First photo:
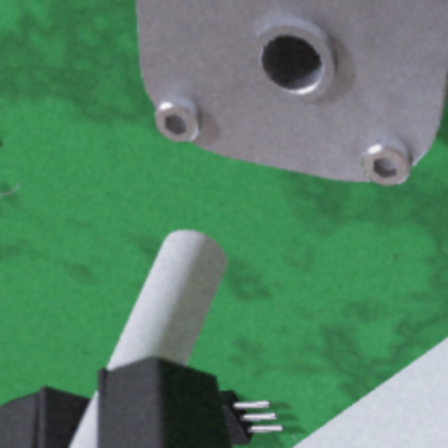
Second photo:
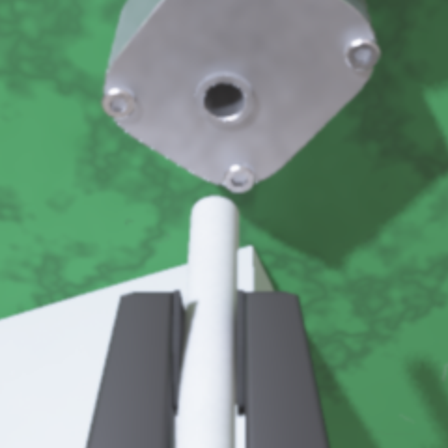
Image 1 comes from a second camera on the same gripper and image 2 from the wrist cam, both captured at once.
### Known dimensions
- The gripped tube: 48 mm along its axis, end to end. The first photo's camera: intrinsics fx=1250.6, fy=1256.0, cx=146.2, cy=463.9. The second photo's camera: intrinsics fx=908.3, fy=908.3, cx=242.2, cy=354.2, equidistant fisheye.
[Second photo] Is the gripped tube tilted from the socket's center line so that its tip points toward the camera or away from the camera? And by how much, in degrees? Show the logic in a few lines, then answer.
Tip at (215, 215)
30 mm back along its center line: (209, 367)
If it were straight, that would be at (210, 361)
The difference has a component of 6.6 px away from the camera
At about 5.27 px/mm, that's 6.6 / 5.27 = 1.3 mm
Its tail end leans asin(1.3 / 30) = 2° that way, so its tip points toward the camera
=> toward, 2°
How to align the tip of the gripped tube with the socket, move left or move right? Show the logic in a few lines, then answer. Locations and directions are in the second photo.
Tip at (215, 215), socket at (224, 101)
Gap along the axis ≈ 33.3 mm
Pushed straight in, it lands at (219, 101)
Its miss has a component of 4.6 px left
Scale that way ≈ 5.57 px/mm
Offset = 4.6 / 5.57 = 0.8 mm
=> right
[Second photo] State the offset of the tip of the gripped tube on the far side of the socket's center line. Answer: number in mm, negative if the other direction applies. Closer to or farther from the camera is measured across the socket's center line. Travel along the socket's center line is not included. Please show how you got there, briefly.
The second photo: tip at (215, 215), socket at (224, 101)
The first photo: tip at (195, 255), socket at (291, 64)
Let g be the gap along the axis, d the offset away from the second photo's camera, and s the offset to the right in the second photo
s ≈ -0.8 mm
In the second photo it looks 17.2 mm out along the axis: 0.52 g + 0.86 d = 17.2
In the first photo it looks -0.4 mm across the axis (right is positive): 0.81 d + 0.58 s = -0.4
Solving: g = 32.9 mm, d = 0.1 mm
=> 0.1
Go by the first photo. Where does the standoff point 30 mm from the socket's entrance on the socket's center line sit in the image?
(211, 231)
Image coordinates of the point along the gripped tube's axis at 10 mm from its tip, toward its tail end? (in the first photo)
(165, 324)
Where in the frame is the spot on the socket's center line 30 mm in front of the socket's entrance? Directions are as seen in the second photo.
(221, 201)
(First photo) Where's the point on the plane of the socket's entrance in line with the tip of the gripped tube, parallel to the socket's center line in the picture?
(285, 67)
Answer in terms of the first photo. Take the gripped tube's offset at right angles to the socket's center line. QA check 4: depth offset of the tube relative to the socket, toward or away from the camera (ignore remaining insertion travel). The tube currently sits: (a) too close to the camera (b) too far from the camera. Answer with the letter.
b
